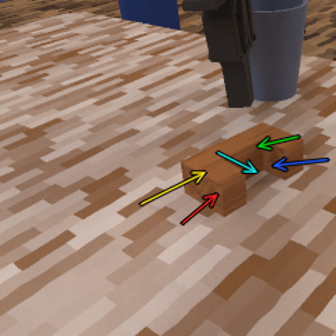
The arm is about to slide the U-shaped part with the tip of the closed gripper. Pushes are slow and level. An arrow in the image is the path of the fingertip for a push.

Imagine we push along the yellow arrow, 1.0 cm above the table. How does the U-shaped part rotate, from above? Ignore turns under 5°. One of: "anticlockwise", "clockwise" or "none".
clockwise
